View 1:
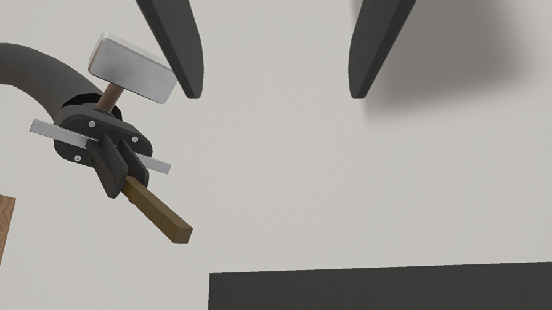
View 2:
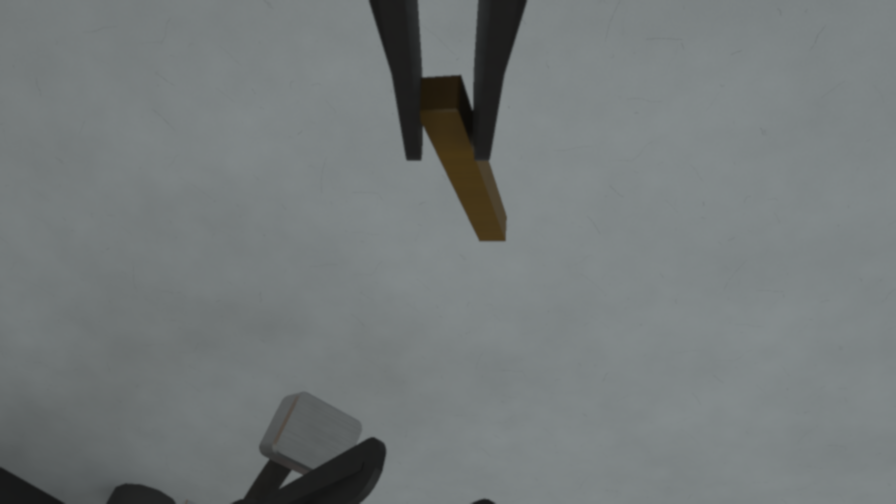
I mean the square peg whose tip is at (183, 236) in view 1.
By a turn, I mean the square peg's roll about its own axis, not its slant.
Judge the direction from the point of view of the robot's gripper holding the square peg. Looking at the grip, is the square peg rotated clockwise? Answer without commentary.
Yes
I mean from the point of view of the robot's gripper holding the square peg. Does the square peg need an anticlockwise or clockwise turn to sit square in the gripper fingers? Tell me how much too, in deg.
4° anticlockwise
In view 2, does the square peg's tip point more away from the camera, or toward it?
Away
